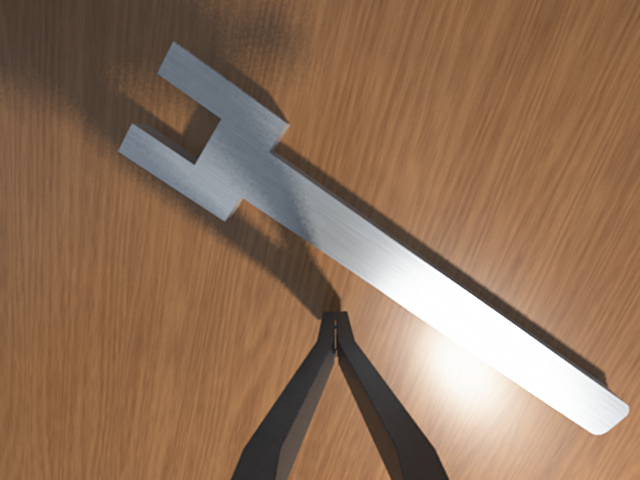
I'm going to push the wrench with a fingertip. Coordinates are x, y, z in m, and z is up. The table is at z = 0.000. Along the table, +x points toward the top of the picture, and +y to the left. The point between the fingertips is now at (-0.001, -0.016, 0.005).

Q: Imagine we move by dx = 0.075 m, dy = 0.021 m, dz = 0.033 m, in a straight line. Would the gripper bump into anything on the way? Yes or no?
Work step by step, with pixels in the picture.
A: Path of the gripper's tip: (335, 322) to (272, 166)
Height above the table: 0.005 m to 0.038 m
Nothing is in the way.
Answer: No

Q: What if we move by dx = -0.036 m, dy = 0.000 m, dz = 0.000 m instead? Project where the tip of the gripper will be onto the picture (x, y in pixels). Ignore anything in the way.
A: (334, 385)

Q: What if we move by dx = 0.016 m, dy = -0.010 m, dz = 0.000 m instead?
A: (357, 291)

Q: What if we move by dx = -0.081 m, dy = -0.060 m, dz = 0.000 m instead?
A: (444, 458)
